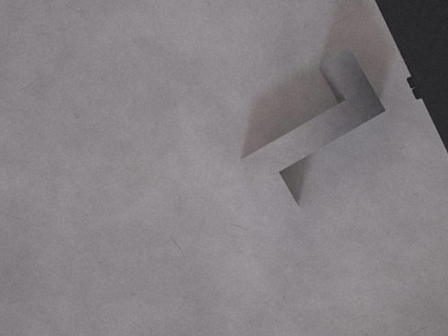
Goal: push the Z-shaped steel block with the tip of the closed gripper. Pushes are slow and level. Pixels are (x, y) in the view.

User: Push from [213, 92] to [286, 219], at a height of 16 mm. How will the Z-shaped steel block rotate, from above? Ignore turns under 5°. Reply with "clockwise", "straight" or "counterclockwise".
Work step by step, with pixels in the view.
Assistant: In the view, it goes mostly down.
The center of mass is at [310, 136].
The push's line passes left of the center of mass.
Pushing down, left of the center of mass, turns it counterclockwise.
Answer: counterclockwise
